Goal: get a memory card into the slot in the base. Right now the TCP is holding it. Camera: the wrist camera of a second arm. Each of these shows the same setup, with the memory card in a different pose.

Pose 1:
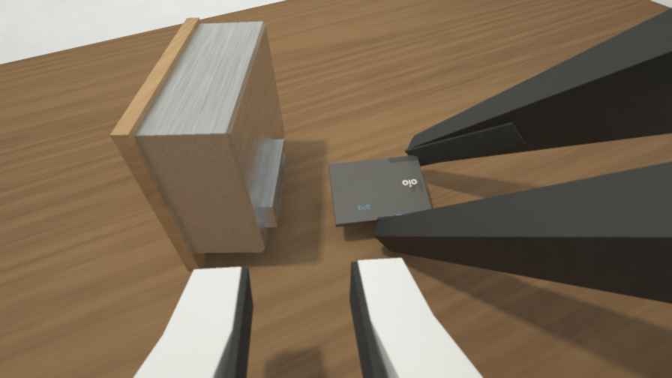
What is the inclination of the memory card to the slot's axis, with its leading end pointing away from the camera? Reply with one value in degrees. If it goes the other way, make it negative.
-4.8
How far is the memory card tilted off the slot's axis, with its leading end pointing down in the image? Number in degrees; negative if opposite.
5.0
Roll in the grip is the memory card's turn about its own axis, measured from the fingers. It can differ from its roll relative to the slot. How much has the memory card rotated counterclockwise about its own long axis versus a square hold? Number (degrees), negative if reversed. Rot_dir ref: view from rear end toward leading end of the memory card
-0.3
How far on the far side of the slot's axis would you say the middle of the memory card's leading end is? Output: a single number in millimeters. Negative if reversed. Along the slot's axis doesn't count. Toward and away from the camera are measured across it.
5
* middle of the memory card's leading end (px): (331, 194)
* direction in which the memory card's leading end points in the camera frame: [-0.99, 0.11, -0.04]

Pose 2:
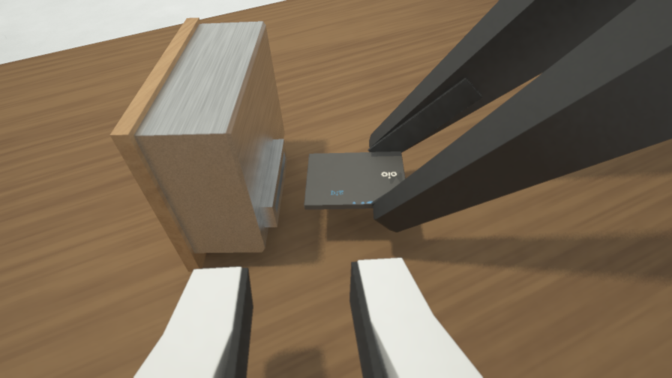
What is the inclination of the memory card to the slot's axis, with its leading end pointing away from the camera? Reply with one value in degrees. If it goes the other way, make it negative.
0.0
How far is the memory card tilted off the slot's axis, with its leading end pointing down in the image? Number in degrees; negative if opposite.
0.0
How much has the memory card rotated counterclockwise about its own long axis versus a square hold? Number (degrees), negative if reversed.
0.0
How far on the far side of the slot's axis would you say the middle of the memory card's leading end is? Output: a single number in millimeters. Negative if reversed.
0
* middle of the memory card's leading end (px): (306, 180)
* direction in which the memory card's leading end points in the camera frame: [-1.00, 0.02, 0.05]

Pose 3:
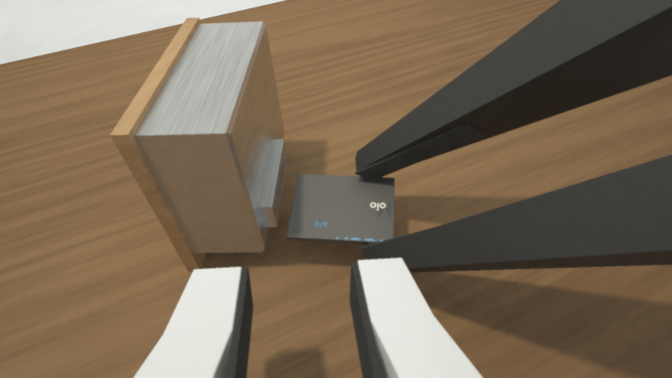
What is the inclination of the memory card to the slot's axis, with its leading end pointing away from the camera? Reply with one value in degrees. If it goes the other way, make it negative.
3.0
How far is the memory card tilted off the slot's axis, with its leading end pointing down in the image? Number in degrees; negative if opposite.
-3.7
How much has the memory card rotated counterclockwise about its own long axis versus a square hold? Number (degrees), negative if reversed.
-14.8
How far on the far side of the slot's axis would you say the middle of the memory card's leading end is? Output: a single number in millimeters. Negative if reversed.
-4
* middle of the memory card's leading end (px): (292, 205)
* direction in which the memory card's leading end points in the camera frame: [-0.99, -0.04, 0.10]

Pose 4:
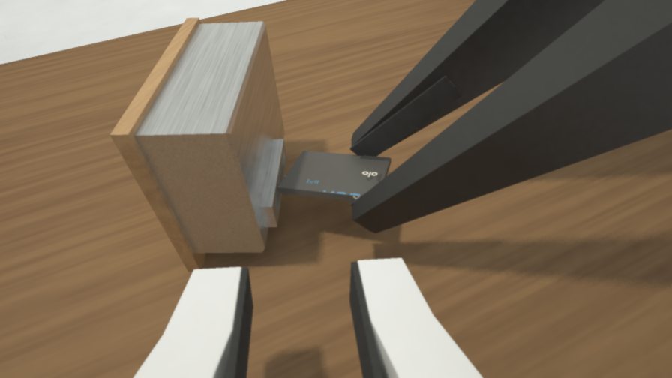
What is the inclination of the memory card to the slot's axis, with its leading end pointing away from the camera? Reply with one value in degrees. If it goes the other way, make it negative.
12.5
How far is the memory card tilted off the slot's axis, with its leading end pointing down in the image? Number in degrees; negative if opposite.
-6.5
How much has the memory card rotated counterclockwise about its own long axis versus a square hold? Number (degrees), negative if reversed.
-12.0
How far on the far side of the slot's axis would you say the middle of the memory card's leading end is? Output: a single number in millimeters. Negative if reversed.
4
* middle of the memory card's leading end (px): (291, 170)
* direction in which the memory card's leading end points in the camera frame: [-0.96, -0.10, 0.26]

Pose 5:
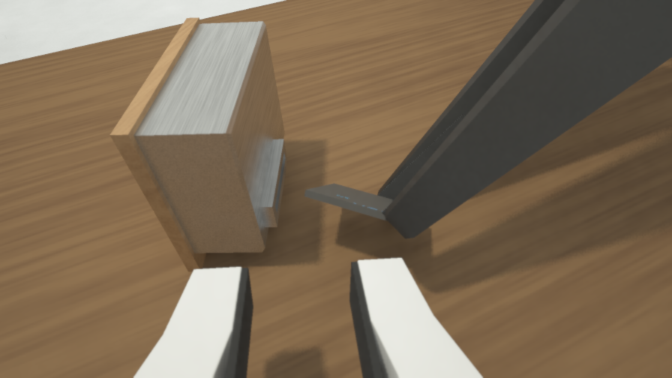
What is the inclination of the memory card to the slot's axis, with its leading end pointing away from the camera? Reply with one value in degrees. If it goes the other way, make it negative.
16.1
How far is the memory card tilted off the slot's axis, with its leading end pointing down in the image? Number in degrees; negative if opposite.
-15.9
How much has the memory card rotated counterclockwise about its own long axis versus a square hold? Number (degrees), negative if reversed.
2.2
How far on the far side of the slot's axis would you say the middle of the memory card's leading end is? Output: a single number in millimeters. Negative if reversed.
-3
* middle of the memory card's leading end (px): (320, 189)
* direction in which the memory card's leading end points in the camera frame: [-0.92, -0.26, 0.31]

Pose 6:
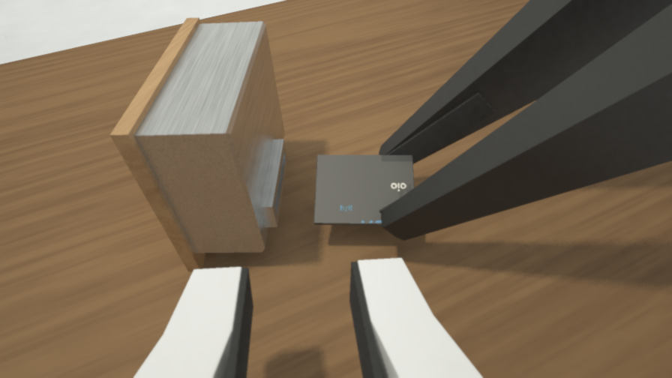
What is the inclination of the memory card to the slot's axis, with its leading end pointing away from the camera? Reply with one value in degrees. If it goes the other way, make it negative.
0.0
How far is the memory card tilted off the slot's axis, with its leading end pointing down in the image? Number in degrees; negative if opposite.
-1.7
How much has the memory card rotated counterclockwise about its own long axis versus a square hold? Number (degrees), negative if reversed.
21.7
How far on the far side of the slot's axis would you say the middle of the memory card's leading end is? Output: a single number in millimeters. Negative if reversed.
0
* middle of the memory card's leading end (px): (315, 188)
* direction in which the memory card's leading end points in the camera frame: [-1.00, -0.01, 0.05]

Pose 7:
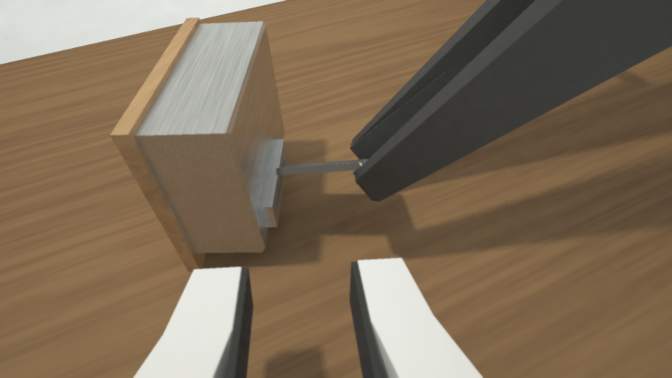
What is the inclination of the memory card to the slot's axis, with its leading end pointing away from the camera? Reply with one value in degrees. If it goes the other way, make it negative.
5.3
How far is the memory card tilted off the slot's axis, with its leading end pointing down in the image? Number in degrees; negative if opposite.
2.4
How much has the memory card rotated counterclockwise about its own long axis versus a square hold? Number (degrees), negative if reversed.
-16.6
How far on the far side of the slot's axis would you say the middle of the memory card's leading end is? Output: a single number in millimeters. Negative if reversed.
-3
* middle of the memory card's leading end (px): (286, 169)
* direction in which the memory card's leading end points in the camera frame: [-0.99, 0.06, 0.14]

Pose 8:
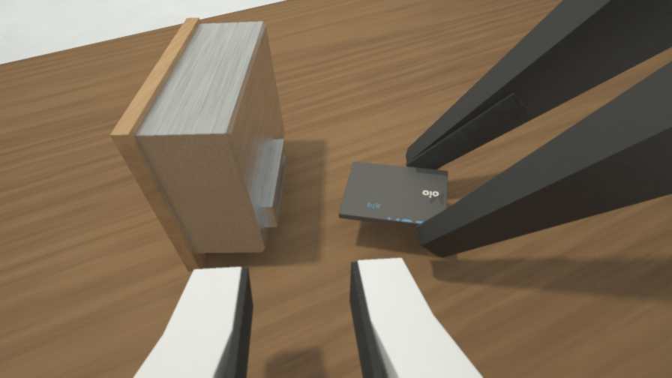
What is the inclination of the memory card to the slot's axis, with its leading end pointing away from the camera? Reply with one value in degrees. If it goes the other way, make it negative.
8.8
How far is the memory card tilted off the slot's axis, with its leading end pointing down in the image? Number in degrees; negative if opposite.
-7.3
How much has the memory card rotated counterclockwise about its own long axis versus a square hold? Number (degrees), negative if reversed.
-0.1
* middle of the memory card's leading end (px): (346, 188)
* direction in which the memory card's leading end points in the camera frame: [-0.97, -0.11, 0.20]
